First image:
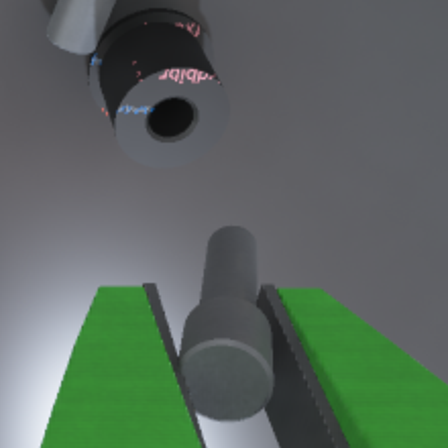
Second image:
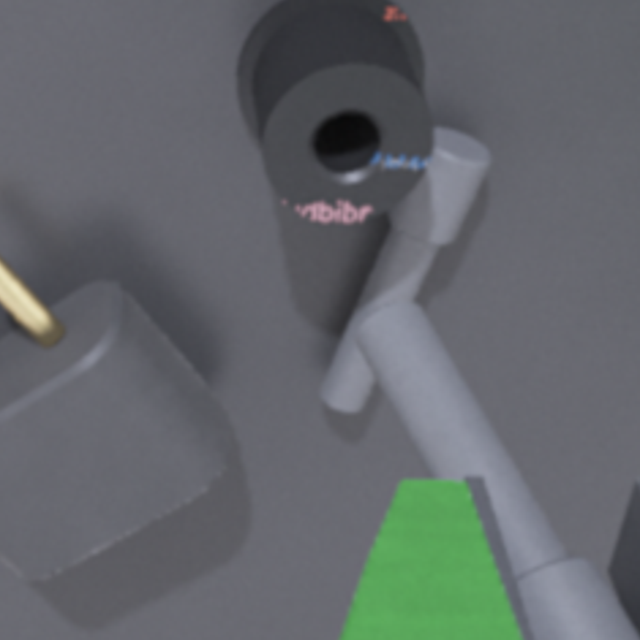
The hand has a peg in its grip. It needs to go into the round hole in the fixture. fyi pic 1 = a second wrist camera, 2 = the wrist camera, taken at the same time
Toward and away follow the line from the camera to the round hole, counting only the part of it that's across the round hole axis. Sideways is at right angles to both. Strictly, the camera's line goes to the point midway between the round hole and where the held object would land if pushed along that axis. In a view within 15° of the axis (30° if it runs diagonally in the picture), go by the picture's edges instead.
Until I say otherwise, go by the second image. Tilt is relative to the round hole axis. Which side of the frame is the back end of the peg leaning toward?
Right
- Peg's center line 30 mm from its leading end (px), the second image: (531, 574)
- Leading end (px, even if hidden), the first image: (232, 246)

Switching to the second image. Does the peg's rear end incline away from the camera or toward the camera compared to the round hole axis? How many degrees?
Away, 21°

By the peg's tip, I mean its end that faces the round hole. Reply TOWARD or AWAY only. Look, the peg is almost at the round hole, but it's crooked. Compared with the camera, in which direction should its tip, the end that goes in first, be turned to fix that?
AWAY

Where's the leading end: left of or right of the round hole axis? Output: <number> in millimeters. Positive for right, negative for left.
-0.8

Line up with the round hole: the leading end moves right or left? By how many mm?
Right, 0.8 mm
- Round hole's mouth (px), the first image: (172, 119)
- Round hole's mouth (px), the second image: (347, 146)
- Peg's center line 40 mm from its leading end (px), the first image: (224, 365)
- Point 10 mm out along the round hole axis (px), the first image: (184, 148)
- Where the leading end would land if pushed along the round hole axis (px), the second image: (341, 148)
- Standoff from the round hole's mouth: 39.1 mm
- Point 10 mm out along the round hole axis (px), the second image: (358, 184)
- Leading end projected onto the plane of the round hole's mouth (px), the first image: (176, 118)
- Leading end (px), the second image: (386, 323)
